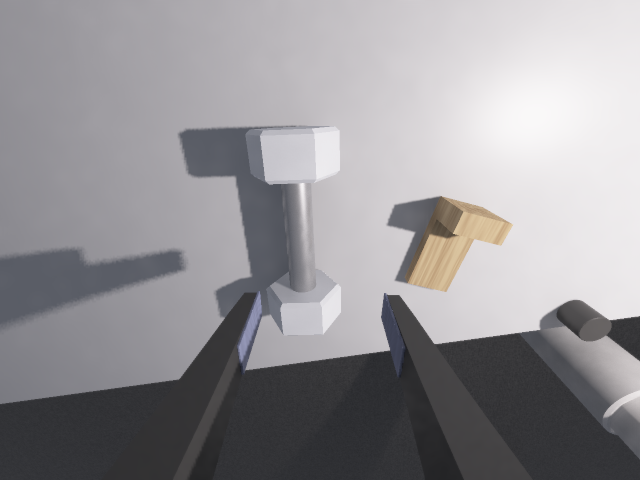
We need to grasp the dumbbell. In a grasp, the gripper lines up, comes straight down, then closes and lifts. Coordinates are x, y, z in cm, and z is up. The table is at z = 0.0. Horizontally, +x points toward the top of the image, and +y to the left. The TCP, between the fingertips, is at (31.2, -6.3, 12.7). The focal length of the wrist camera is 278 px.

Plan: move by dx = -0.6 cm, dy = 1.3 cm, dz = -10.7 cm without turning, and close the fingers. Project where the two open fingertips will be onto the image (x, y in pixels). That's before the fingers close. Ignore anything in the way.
(272, 234) and (344, 235)

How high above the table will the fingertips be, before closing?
2.0 cm

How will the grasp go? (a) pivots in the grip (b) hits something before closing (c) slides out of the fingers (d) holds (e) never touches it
d

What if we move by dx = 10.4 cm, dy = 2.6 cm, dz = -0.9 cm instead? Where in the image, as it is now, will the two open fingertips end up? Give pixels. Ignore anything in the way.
(179, 78) and (336, 80)

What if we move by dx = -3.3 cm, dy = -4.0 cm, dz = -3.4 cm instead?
(334, 313) and (427, 315)

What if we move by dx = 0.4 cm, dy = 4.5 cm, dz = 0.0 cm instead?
(175, 296) and (297, 298)

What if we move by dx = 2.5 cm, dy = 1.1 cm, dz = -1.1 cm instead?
(240, 251) and (361, 253)

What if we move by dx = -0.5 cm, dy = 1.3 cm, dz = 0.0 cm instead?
(237, 311) and (356, 313)

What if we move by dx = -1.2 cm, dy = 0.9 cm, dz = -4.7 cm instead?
(264, 276) and (355, 277)

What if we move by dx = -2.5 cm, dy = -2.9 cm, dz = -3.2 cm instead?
(317, 304) and (412, 305)
